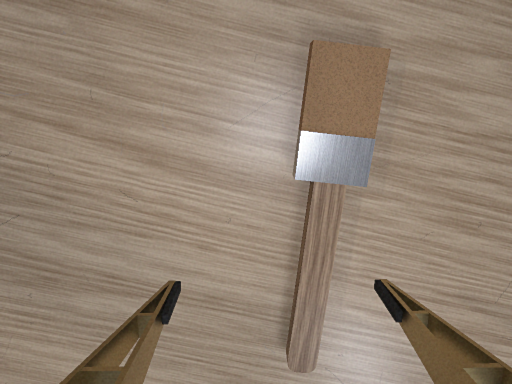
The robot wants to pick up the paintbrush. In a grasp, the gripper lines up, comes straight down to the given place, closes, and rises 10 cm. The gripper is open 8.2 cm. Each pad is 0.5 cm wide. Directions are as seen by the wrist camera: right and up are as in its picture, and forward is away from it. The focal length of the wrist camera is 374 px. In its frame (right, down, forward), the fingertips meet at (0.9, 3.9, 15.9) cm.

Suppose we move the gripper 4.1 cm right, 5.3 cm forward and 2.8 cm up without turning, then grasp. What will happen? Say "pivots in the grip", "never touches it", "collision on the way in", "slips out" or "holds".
holds

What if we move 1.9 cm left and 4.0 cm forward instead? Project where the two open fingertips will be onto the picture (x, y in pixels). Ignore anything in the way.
(159, 266) and (313, 265)

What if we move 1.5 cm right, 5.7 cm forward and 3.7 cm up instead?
(227, 196) and (369, 195)
